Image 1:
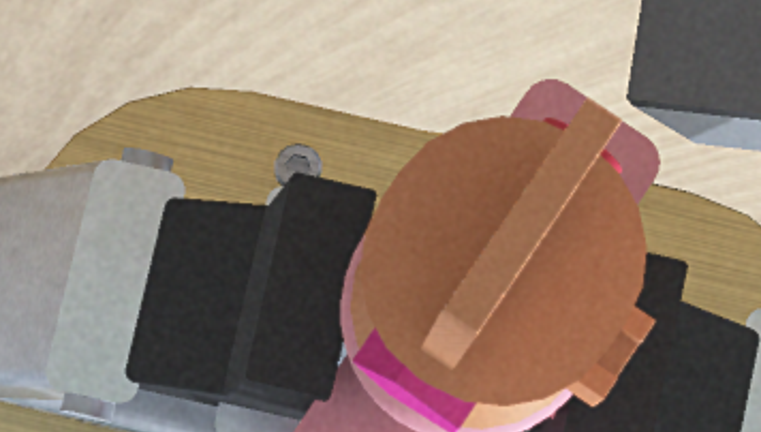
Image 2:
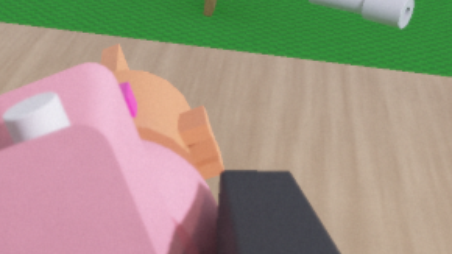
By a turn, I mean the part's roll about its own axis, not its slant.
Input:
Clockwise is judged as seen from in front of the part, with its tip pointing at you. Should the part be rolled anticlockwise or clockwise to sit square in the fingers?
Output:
anticlockwise
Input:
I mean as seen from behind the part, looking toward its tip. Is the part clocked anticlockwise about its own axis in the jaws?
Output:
yes
